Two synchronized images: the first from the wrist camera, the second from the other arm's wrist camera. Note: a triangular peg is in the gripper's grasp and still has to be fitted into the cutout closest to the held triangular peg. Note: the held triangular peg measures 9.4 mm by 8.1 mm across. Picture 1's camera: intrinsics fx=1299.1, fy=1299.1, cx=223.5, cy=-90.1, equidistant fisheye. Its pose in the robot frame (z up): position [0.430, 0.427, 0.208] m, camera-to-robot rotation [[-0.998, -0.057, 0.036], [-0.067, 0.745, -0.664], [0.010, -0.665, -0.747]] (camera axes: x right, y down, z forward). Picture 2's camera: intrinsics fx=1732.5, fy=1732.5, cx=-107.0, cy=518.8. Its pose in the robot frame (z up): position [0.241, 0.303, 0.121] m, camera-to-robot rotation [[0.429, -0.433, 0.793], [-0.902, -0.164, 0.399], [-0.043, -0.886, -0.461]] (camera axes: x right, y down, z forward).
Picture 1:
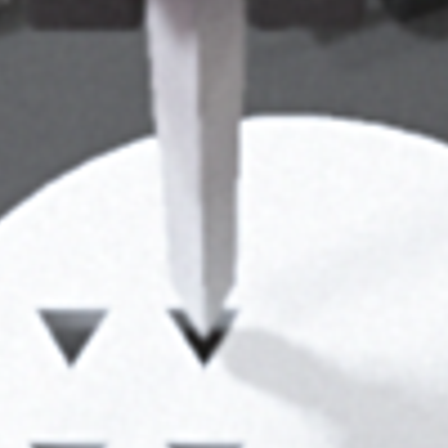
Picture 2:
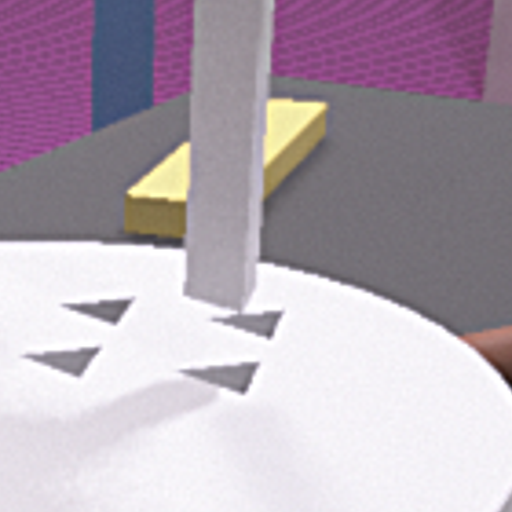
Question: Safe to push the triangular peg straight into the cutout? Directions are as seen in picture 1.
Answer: Yes. It's lined up and straight, so guide it straight in.

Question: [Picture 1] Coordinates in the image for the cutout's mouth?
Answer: (203, 328)

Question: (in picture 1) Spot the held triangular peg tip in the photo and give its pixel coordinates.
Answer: (203, 303)

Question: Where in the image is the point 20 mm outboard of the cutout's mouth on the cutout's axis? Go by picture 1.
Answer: (203, 267)

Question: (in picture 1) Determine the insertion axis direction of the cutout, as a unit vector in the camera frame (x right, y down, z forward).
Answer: [-0.01, 0.66, 0.75]

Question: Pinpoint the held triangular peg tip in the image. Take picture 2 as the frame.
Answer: (227, 301)

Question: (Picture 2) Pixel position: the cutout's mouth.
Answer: (226, 375)

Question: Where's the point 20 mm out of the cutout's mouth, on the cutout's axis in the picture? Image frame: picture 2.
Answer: (234, 218)

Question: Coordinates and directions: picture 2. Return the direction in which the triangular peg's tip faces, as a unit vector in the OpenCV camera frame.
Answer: [0.04, 0.89, 0.45]

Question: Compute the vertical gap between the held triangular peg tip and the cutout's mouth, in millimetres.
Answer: 9.6 mm

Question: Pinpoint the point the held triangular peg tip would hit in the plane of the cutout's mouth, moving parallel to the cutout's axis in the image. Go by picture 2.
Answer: (223, 375)

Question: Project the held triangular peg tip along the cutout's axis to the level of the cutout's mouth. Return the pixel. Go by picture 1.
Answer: (203, 330)
